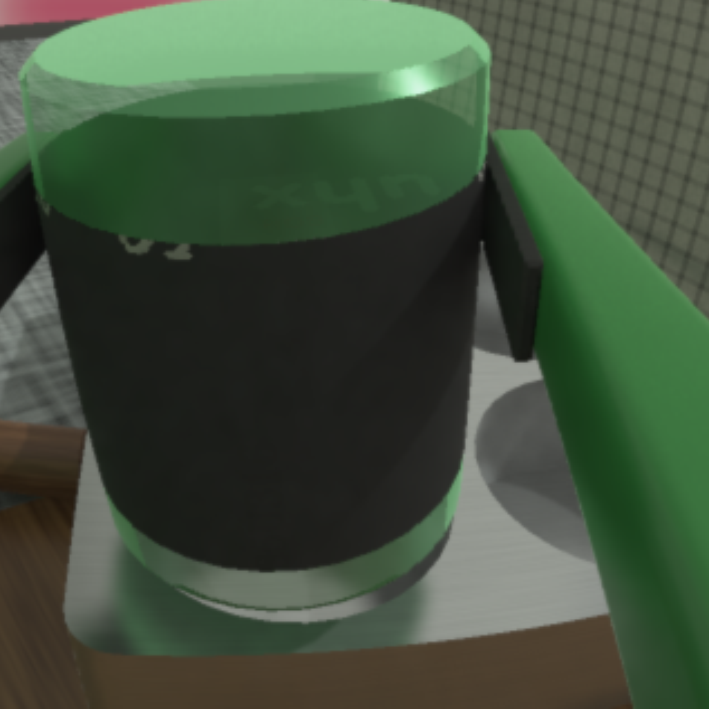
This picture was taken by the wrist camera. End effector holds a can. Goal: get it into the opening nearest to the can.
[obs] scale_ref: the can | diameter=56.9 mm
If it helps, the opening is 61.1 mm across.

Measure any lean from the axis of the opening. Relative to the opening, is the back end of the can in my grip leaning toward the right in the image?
No

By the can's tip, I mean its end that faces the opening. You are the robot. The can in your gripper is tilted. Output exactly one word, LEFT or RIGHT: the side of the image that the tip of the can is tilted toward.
RIGHT

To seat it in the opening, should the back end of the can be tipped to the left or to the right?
right

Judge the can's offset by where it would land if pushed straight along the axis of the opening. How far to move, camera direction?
8.8 mm away from the camera.

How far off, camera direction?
8.8 mm too close to the camera.

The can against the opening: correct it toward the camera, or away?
away
